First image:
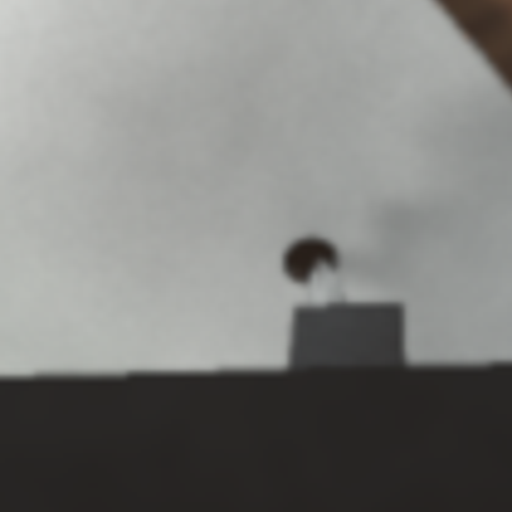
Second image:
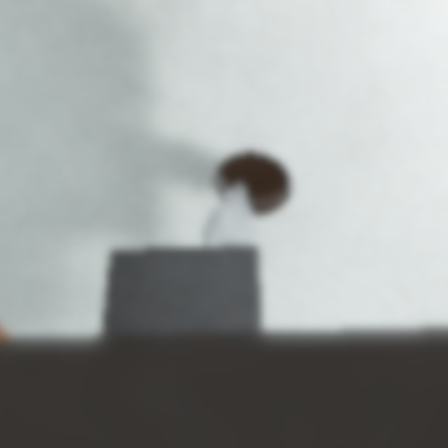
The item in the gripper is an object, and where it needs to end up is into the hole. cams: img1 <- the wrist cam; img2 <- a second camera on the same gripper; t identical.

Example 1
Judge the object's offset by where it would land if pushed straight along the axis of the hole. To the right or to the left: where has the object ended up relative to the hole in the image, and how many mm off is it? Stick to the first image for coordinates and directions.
To the right, 1 mm
